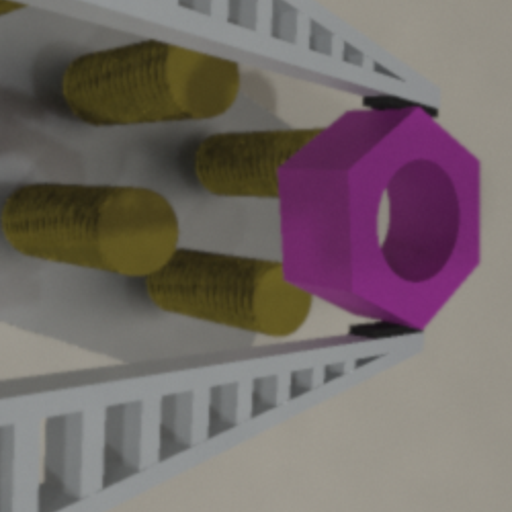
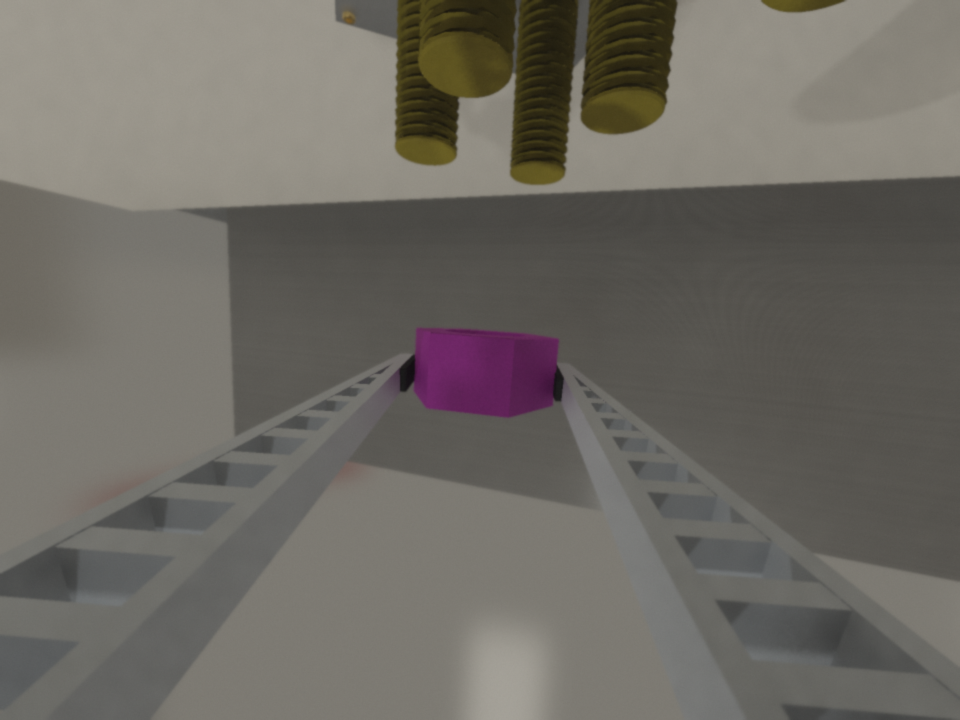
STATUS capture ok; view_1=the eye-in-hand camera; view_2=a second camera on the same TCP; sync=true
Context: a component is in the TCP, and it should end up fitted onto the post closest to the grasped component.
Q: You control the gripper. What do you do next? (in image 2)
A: Move the component 8.9 mm left and 12.9 mm to the near side. Then push it straight on.
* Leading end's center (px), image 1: (350, 215)
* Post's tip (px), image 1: (140, 232)
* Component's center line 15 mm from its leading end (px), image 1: (401, 219)
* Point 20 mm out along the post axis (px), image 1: (182, 237)
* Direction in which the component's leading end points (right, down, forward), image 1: [-0.73, -0.11, 0.67]
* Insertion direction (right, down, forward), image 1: [-0.73, -0.10, 0.68]
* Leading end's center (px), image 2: (485, 332)
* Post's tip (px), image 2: (465, 72)
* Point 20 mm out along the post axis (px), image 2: (461, 158)
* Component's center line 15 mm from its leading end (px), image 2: (482, 381)
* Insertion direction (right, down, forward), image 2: [0.06, -0.99, -0.13]
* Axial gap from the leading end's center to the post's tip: 64.3 mm
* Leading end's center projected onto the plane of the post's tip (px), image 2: (497, 104)
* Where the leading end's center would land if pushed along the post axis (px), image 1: (187, 204)
